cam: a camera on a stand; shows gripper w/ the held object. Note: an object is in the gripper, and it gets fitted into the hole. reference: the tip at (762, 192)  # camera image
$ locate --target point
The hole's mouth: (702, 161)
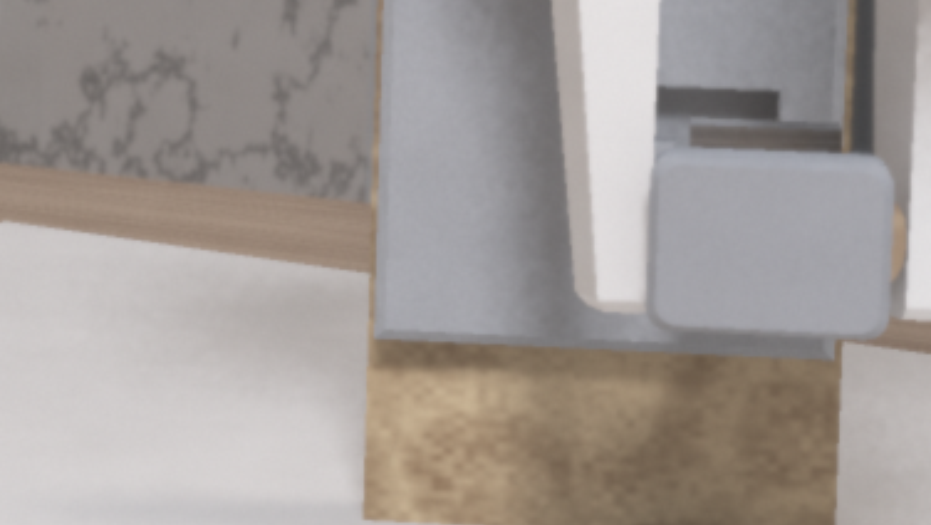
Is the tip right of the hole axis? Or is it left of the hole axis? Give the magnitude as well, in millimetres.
6.8 mm right
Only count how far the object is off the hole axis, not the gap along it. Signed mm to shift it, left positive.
6.8 mm
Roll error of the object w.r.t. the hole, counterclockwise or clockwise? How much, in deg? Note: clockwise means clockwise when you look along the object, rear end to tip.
0°
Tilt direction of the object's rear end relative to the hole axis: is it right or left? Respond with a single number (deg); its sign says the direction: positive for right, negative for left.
-1
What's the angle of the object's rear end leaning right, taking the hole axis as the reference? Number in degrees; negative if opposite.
-1
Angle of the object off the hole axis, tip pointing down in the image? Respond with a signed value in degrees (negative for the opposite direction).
0
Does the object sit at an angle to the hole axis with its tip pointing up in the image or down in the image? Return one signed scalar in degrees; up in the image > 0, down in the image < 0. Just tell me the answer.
0
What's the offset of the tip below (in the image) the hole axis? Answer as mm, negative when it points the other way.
0.6
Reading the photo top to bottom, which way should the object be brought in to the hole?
Toward the top
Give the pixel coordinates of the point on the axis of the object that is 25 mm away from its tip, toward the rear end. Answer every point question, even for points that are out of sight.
(765, 217)
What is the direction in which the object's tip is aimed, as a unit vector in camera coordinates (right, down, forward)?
[0.18, -0.07, 0.98]
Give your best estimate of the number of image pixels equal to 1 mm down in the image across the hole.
7.6
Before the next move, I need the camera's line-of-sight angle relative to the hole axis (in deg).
6
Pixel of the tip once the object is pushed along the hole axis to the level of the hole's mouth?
(755, 167)
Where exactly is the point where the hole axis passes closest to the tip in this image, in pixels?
(705, 186)
